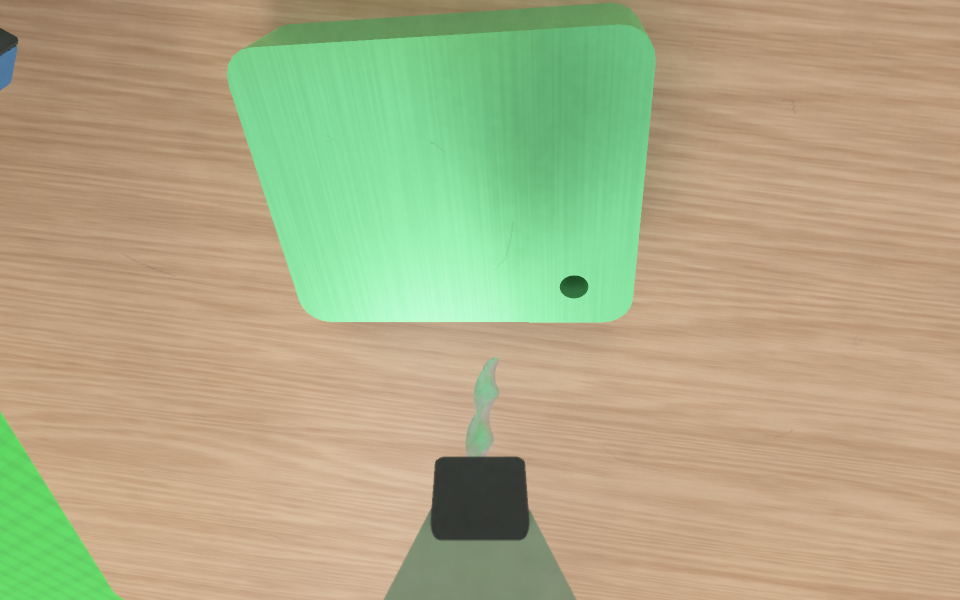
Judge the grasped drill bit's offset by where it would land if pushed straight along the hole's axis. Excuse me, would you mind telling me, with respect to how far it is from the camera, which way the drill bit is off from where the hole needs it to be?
Too far from the camera

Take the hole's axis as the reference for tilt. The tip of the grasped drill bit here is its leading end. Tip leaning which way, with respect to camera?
Away from the camera.

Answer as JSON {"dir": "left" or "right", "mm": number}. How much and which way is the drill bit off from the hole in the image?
{"dir": "left", "mm": 14.6}

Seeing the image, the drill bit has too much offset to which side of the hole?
The left

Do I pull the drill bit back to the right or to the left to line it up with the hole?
right
